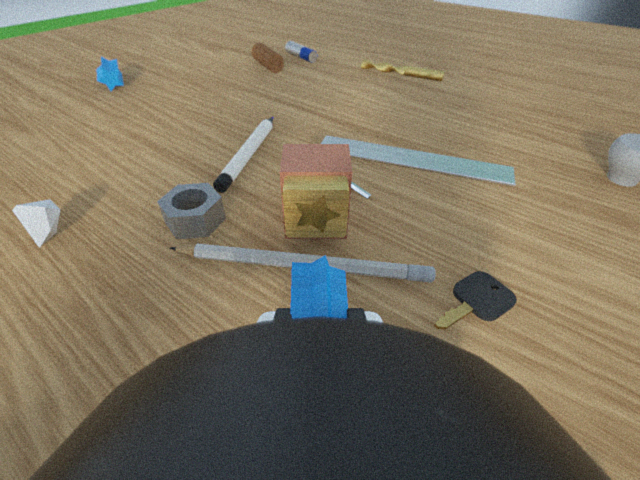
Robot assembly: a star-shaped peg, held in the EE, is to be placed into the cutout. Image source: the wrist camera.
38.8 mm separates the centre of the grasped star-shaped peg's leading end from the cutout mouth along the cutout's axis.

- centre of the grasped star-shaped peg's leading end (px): (316, 271)
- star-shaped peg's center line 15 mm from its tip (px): (316, 302)
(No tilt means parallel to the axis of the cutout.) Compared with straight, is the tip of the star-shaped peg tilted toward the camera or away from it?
The tip is tilted 9° toward the camera.
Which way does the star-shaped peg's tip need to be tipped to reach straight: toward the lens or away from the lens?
Away from the lens, by 9°.
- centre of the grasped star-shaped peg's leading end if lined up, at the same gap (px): (315, 271)
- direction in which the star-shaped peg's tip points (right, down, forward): [-0.02, -0.79, 0.62]
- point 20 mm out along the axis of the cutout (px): (315, 241)
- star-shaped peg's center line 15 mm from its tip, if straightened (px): (316, 299)
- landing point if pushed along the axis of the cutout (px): (316, 214)
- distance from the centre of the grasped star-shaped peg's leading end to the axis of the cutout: 0 mm
